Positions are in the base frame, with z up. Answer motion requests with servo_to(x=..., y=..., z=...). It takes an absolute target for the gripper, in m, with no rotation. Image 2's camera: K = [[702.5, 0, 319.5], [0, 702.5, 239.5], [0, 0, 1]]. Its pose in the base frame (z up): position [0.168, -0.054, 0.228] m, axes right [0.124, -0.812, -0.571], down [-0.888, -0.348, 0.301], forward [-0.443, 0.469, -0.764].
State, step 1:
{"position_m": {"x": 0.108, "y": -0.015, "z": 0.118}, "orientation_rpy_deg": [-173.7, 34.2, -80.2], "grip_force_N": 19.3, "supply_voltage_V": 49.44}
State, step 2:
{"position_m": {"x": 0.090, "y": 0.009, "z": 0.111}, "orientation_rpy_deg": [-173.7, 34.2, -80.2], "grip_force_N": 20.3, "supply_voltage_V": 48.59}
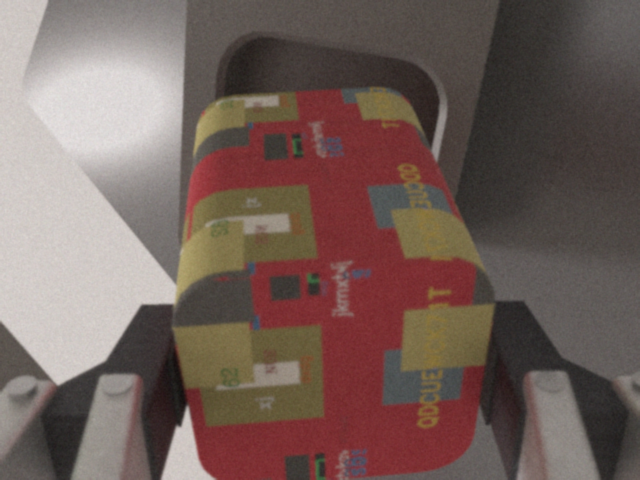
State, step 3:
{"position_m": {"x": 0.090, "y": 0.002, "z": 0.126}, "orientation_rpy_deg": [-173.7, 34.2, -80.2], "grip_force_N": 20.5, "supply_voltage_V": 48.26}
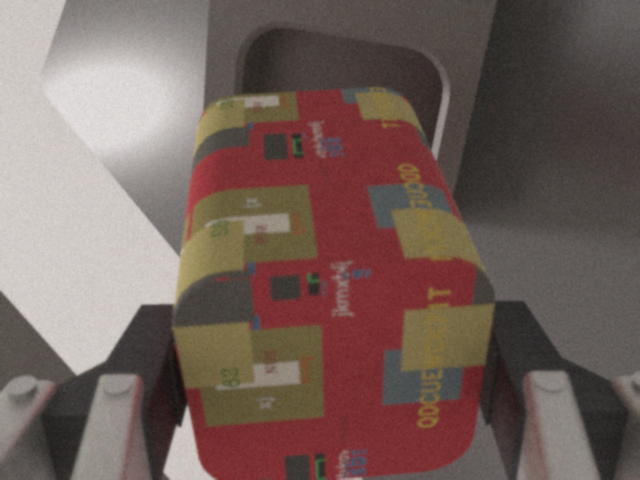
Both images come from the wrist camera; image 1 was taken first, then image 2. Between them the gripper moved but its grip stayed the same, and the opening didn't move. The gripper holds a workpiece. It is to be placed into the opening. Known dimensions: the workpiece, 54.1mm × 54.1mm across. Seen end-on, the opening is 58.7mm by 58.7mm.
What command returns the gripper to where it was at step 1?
servo_to(x=0.108, y=-0.015, z=0.118)
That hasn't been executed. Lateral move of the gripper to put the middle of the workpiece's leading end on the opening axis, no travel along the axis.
servo_to(x=0.094, y=0.002, z=0.126)
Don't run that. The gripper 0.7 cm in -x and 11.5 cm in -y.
servo_to(x=0.083, y=-0.113, z=0.126)
